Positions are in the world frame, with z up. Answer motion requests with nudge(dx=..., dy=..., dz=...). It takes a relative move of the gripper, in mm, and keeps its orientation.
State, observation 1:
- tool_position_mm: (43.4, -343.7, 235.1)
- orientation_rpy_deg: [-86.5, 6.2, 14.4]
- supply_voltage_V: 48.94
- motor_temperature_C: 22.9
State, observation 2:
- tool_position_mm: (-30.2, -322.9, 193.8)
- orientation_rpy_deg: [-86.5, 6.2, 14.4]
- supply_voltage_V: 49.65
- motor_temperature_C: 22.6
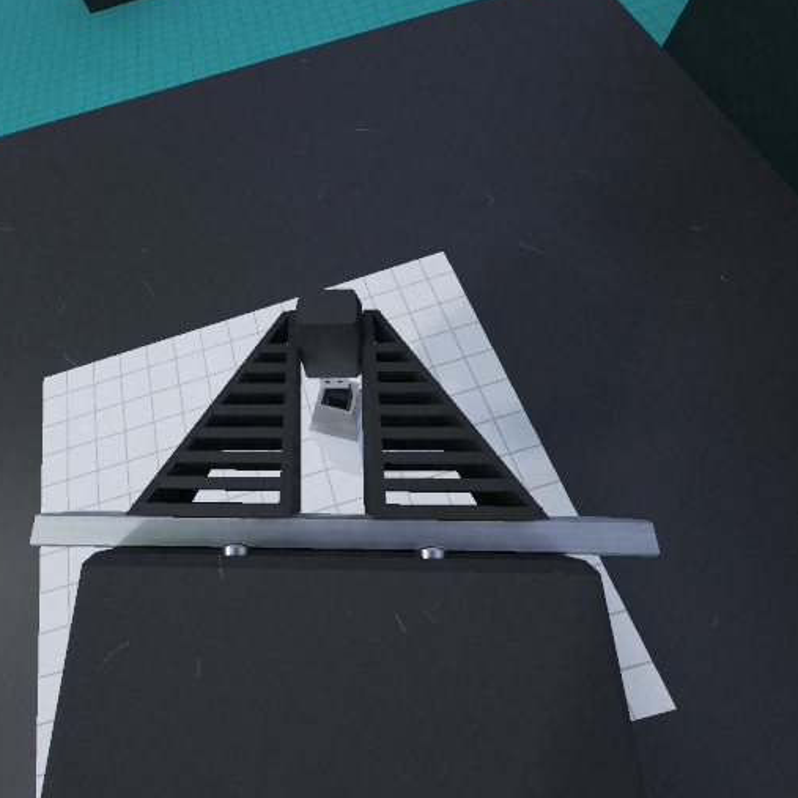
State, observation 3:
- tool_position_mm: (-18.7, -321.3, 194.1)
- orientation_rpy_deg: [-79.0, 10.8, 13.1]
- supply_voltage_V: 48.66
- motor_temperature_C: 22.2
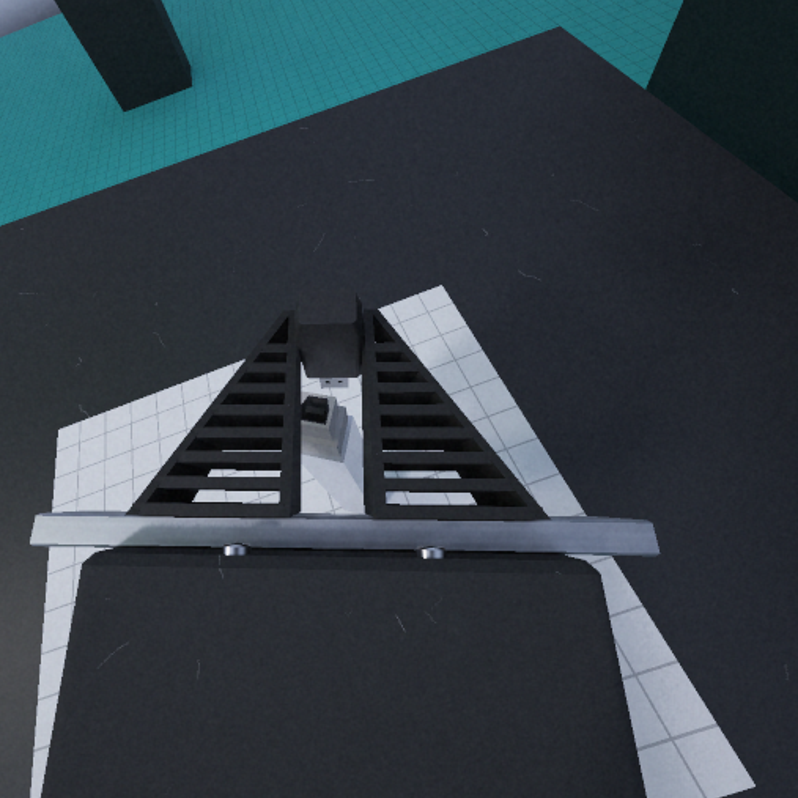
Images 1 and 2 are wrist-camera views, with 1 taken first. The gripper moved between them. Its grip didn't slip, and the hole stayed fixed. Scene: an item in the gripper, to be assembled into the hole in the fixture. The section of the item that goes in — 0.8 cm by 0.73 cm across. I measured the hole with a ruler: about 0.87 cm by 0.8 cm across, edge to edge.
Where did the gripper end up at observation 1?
(43.4, -343.7, 235.1)
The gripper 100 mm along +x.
nudge(dx=100.0, dy=0.0, dz=0.0)
